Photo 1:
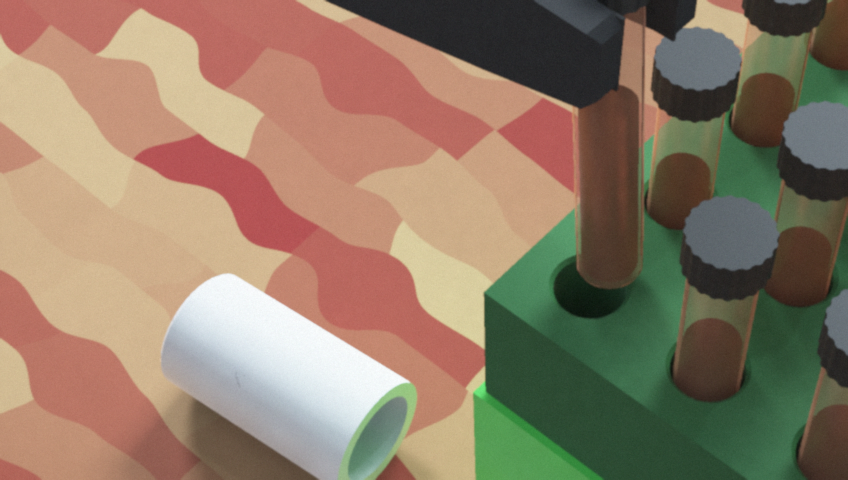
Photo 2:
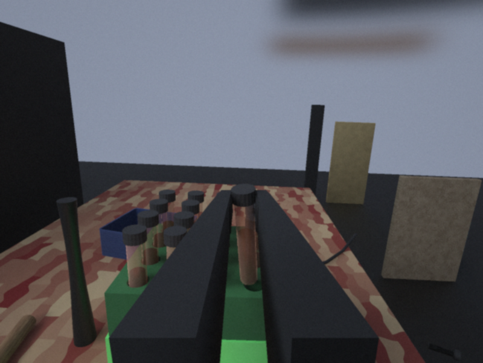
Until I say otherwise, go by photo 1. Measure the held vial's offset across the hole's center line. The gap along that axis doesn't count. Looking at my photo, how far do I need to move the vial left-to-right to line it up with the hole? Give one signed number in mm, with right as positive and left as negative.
-3.1 mm

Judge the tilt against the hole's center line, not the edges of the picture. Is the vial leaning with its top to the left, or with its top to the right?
Top to the left

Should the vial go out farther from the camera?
No

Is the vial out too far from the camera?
Yes

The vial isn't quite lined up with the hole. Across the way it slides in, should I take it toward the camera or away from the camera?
toward

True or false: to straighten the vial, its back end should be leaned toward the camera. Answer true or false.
true

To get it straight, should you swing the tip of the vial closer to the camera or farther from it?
farther
